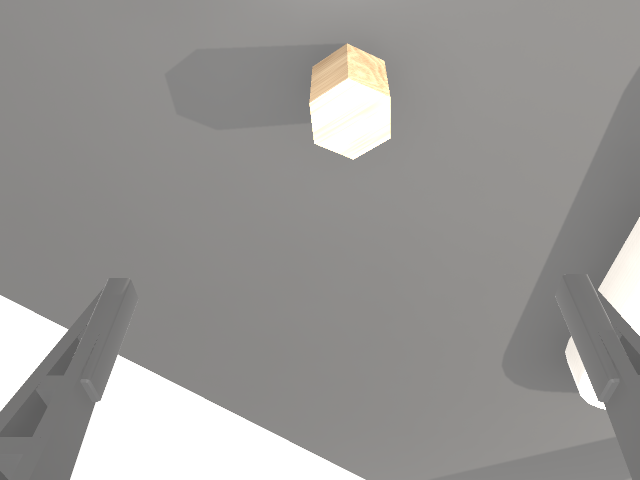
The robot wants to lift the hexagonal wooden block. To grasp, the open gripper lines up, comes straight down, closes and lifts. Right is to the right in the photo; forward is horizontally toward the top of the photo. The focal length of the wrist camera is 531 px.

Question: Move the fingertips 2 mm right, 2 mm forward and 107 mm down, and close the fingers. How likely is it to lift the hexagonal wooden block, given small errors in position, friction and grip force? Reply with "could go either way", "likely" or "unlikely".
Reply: likely
